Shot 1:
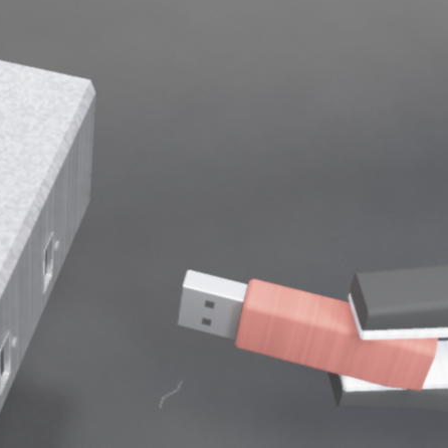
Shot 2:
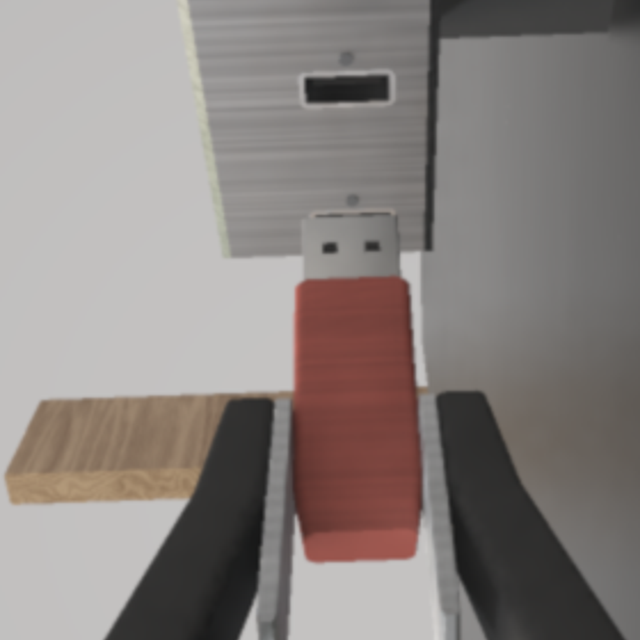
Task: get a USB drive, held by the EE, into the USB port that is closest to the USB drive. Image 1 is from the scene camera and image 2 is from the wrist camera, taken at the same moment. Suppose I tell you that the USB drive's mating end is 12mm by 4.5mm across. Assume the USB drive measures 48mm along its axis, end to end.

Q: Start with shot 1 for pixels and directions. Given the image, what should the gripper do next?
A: It's lined up and straight, so push it straight in.
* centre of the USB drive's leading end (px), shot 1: (182, 297)
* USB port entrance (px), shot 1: (48, 263)
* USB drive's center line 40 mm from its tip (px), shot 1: (388, 350)
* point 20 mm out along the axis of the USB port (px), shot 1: (144, 287)
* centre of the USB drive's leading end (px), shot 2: (350, 227)
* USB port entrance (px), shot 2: (347, 89)
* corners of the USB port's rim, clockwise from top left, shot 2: (303, 76), (390, 73), (390, 101), (305, 104)
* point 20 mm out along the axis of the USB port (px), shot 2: (349, 187)
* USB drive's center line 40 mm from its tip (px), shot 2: (358, 487)
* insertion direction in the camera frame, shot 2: [-0.03, -0.83, 0.55]
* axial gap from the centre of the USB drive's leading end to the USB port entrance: 27.6 mm
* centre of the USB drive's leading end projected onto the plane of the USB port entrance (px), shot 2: (347, 89)
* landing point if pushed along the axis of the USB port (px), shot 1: (48, 263)
